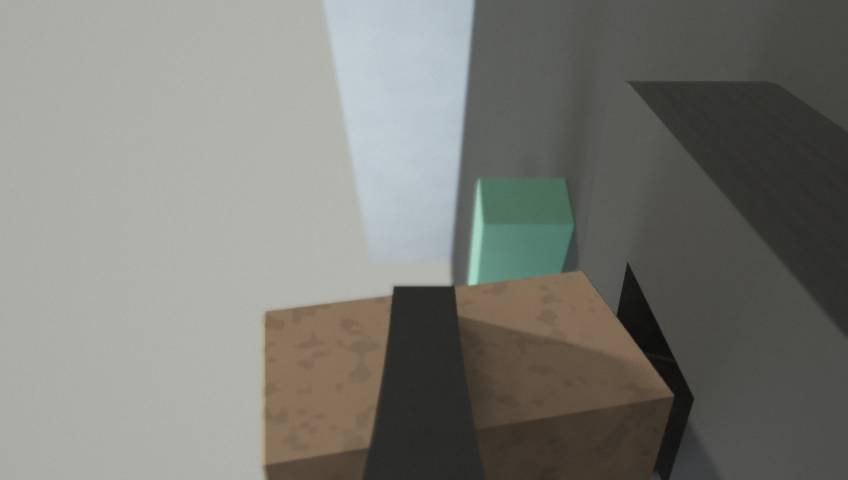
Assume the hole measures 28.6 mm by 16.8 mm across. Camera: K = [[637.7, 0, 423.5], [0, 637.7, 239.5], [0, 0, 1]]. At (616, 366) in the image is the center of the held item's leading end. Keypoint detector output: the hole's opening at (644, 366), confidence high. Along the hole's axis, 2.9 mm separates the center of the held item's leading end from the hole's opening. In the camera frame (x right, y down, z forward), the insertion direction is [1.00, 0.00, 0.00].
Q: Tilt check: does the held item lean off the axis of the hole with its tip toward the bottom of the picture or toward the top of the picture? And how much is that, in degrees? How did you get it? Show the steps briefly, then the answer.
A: Tip at (616, 366)
30 mm back along its center line: (416, 398)
If it were straight, that would be at (412, 366)
The difference has a component of 30.6 px toward the bottom of the picture
At about 7.15 px/mm, that's 30.6 / 7.15 = 4.3 mm
Its tail end leans asin(4.3 / 30) = 8° that way, so its tip points toward the top of the picture
Answer: Up, 8°

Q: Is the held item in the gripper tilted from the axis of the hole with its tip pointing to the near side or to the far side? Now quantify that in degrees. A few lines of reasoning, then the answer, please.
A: If it were straight, the held item would be seen about 74° from end-on
It's seen about 65° from end-on
Its tail end leans 74 - 65 = 9° to the near side, so its tip points to the far side
Answer: Far side, 9°

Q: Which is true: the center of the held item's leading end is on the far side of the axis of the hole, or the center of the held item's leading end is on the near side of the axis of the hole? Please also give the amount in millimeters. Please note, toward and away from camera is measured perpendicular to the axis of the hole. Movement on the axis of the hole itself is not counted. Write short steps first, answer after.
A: Tip at (616, 366), hole at (644, 366)
Gap along the axis ≈ 2.9 mm
Pushed straight in, it lands at (635, 366)
Its miss has a component of 8.8 px to the far side
Scale that way ≈ 2.3 px/mm
Offset = 8.8 / 2.3 = 3.8 mm
Answer: Far side, 3.8 mm

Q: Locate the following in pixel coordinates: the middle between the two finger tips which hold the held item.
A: (424, 354)

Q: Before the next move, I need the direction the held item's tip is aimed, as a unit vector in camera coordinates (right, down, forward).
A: [0.98, -0.11, 0.17]

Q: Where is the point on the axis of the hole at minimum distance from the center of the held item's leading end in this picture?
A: (624, 366)
